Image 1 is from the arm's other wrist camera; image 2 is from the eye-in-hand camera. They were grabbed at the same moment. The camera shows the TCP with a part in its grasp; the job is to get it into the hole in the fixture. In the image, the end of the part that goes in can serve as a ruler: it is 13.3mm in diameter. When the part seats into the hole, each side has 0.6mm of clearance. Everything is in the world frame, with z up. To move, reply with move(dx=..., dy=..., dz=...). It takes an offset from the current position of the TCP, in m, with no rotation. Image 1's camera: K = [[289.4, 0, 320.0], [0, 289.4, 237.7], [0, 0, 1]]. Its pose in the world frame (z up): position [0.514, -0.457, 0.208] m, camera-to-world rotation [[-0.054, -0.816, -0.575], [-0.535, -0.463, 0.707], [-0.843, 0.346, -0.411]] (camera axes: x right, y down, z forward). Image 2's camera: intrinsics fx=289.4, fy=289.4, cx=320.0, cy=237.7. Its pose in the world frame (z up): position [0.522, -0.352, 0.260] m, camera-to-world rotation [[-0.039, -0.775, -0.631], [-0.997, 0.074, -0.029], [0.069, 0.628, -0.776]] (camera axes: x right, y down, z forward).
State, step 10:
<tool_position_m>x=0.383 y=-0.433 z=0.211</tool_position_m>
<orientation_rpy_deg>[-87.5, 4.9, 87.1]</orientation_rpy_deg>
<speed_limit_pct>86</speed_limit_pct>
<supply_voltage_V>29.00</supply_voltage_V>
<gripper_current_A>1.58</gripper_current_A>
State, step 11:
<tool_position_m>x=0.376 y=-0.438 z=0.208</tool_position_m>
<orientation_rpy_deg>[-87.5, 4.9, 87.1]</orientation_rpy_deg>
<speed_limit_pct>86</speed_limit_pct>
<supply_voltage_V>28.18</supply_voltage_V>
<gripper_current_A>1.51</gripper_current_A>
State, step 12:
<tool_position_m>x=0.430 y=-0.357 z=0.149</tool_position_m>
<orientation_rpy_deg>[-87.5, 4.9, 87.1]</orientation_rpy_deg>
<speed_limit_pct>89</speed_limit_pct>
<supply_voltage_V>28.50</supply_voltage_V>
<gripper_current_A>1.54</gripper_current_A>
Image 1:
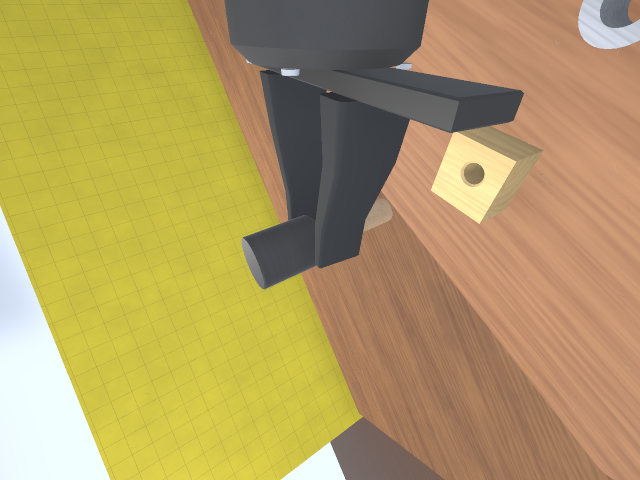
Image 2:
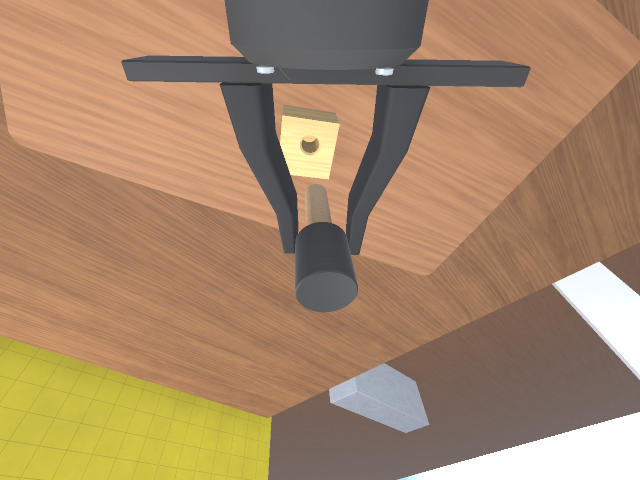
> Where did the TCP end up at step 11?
x=0.376 y=-0.438 z=0.208
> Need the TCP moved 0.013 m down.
move(dx=0.000, dy=0.000, dz=-0.013)
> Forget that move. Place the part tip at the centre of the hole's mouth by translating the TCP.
move(dx=0.000, dy=0.000, dz=-0.076)
